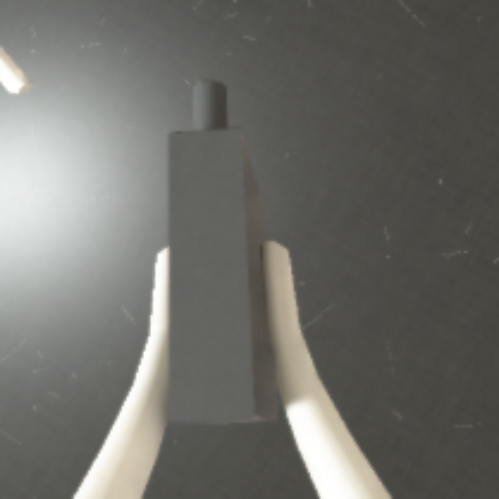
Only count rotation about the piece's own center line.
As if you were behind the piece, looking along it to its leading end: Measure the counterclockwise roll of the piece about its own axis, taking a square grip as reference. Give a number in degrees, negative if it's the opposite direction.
7
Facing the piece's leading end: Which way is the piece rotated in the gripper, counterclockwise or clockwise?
Clockwise
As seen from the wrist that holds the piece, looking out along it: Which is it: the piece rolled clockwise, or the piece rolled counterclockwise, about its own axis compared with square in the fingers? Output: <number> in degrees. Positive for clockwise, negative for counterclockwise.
-7
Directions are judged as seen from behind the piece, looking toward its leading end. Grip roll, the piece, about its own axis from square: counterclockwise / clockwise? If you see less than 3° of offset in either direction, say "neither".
Counterclockwise
